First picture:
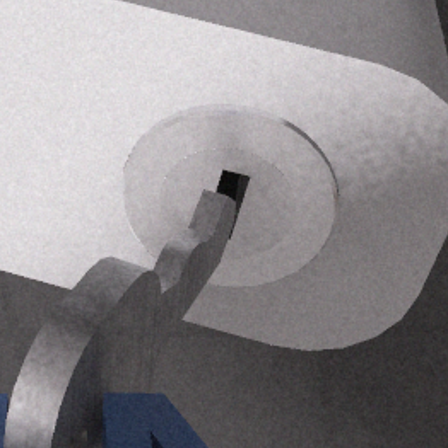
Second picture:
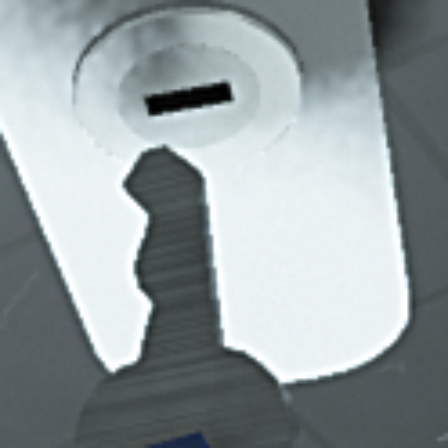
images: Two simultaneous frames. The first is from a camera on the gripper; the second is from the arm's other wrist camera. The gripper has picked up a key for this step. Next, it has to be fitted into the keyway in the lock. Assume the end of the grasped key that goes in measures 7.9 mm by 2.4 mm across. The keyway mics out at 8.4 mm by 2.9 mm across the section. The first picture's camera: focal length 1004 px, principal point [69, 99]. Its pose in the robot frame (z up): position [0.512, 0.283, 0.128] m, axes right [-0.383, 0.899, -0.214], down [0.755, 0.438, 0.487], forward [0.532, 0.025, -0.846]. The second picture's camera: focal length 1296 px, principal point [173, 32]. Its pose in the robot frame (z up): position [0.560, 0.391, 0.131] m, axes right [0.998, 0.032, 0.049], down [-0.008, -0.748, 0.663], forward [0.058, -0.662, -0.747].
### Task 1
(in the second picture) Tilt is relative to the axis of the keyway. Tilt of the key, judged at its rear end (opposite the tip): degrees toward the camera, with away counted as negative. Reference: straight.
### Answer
-15.6°

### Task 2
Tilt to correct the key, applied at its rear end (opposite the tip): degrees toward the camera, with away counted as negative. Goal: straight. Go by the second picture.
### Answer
15.6°

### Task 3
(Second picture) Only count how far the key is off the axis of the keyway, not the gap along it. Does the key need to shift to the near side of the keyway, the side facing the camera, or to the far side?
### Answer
near

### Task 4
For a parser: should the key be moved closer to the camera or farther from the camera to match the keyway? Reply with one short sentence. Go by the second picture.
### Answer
It should be moved closer to the camera.

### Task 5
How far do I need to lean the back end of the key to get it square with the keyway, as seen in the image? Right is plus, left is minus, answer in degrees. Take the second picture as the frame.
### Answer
-1.8°

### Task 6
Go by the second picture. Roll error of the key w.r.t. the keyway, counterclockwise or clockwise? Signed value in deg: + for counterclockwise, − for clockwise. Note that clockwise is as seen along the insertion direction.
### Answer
+8.9

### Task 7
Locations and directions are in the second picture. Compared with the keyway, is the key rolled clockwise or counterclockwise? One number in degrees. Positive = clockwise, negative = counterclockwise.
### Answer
-8.9
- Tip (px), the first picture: [223, 209]
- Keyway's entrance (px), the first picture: [226, 205]
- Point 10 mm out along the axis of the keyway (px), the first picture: [217, 266]
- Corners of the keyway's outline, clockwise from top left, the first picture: [222, 168], [250, 176], [230, 239], [203, 232]
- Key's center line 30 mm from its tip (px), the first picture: [80, 407]
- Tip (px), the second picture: [158, 153]
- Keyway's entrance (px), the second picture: [188, 98]
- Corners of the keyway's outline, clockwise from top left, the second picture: [142, 96], [229, 80], [234, 101], [149, 116]
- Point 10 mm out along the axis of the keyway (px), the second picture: [195, 176]
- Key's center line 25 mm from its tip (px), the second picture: [183, 421]
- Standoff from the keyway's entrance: 5.6 mm
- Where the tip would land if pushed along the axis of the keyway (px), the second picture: [155, 110]
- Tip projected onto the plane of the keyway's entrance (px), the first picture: [227, 177]

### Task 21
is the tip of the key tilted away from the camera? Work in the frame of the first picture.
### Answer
yes

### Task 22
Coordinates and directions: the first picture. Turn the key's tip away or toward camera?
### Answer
toward
